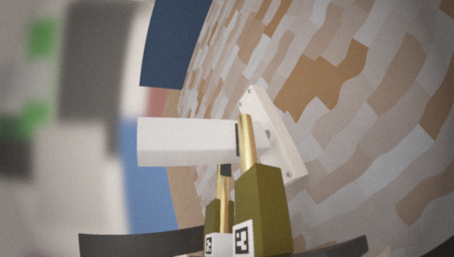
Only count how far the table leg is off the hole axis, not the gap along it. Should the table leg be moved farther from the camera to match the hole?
Yes
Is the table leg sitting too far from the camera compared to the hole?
No
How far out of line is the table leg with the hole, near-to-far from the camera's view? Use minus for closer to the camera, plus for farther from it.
-4 mm
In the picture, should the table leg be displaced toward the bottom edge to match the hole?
No
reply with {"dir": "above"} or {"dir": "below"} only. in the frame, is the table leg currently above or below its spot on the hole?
{"dir": "below"}
